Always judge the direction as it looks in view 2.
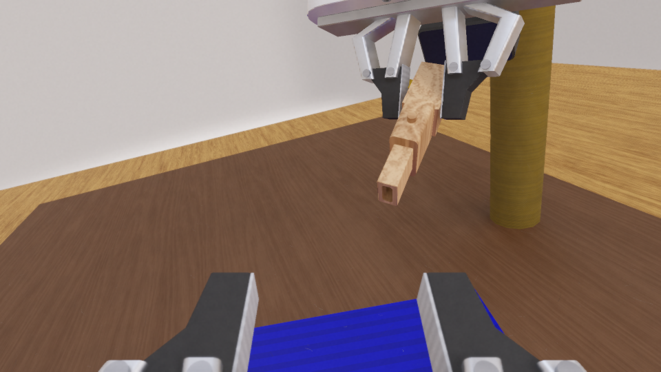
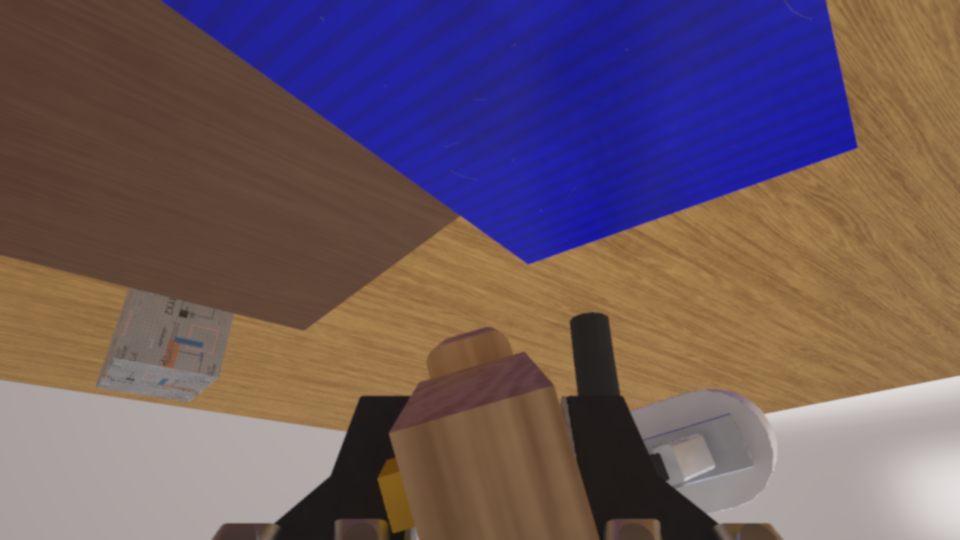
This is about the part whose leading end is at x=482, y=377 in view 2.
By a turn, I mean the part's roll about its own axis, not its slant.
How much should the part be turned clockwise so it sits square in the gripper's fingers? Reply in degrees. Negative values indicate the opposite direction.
16
